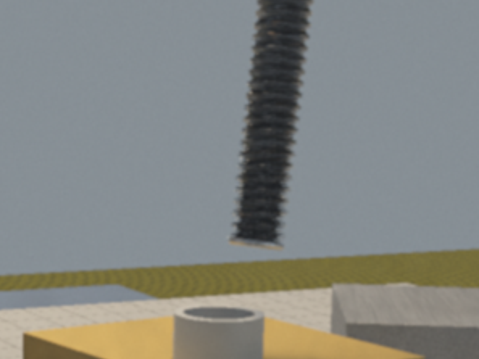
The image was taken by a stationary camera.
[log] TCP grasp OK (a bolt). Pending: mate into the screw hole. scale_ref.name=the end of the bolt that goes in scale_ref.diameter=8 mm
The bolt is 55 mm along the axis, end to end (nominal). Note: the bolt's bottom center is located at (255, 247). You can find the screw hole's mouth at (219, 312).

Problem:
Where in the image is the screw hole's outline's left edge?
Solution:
(182, 311)
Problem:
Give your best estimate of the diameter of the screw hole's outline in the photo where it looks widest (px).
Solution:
72 px
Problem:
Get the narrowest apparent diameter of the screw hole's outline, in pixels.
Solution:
13 px
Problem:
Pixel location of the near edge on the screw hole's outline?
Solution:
(218, 319)
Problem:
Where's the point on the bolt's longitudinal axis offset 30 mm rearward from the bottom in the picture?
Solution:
(281, 28)
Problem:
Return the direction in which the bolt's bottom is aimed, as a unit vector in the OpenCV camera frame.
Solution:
[-0.12, 0.99, 0.00]
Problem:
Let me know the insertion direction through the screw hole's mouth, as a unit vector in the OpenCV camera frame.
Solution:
[-0.02, 0.99, 0.16]
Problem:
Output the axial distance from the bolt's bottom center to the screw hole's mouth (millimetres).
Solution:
8 mm
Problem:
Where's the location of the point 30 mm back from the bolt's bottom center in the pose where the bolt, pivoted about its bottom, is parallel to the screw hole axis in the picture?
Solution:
(263, 23)
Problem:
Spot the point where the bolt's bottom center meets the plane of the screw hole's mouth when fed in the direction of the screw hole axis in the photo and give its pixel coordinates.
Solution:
(253, 303)
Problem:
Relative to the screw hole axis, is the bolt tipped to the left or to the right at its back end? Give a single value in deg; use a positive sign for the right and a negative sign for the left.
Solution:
4.9
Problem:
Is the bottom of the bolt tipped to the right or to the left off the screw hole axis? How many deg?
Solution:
left, 4.9°
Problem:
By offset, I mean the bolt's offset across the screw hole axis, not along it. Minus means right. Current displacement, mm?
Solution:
-5 mm
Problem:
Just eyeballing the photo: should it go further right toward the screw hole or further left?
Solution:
It should go further left.
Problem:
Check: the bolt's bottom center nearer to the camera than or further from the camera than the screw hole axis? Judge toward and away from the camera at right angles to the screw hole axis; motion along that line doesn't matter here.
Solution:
further
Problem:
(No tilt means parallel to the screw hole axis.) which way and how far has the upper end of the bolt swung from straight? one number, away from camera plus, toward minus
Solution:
+9.8°
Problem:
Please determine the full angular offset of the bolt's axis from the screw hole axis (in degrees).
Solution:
11.0°
